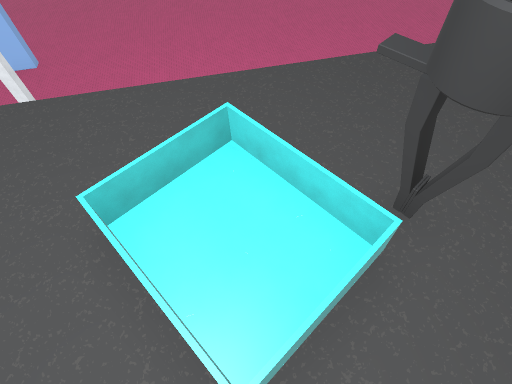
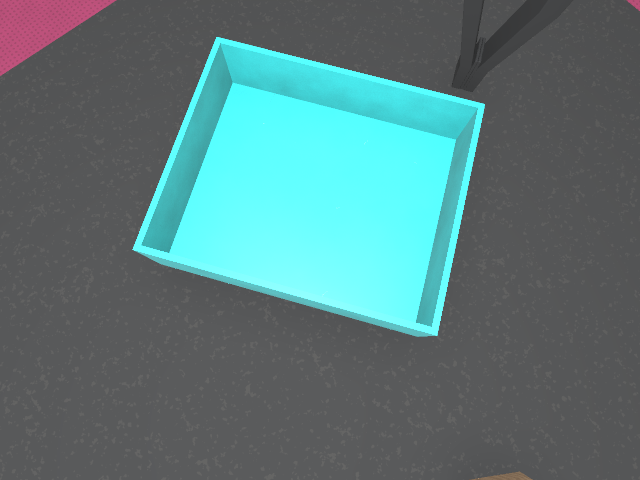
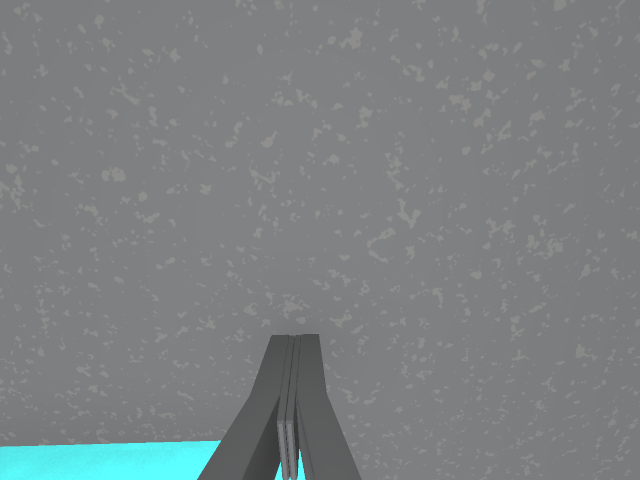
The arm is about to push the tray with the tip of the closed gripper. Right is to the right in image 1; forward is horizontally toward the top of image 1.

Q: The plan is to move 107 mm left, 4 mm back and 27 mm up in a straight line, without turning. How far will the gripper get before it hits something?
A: About 54 mm
